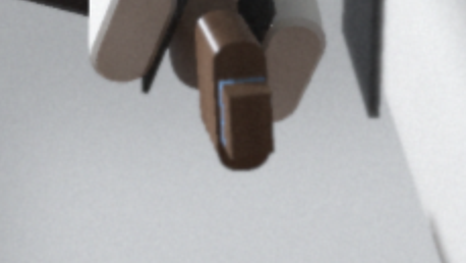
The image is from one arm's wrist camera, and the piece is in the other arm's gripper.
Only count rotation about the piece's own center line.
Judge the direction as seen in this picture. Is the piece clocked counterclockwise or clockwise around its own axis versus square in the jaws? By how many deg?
22 degrees counterclockwise
